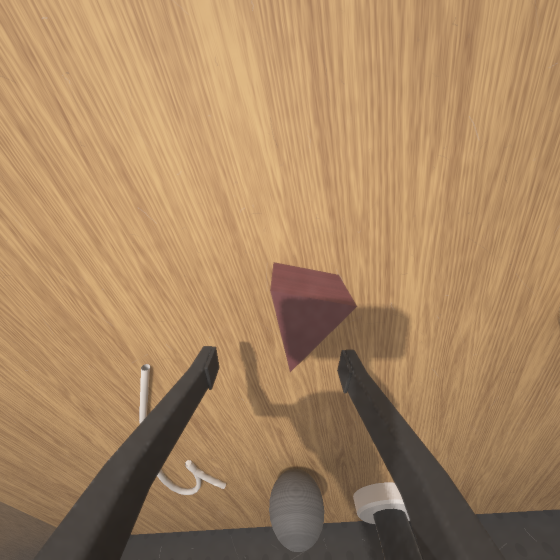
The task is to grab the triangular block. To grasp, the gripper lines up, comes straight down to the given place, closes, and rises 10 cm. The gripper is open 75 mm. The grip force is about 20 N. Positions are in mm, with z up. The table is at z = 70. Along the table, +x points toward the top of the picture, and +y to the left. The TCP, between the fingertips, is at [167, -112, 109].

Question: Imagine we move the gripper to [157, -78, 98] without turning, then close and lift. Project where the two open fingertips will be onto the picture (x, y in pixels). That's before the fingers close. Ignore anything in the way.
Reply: [176, 353] and [284, 356]

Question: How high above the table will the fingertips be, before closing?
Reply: 28 mm

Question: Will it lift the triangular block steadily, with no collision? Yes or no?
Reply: No

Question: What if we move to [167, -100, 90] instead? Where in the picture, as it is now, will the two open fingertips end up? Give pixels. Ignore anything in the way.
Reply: [209, 334] and [315, 337]

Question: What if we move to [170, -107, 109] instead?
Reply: [208, 353] and [330, 356]
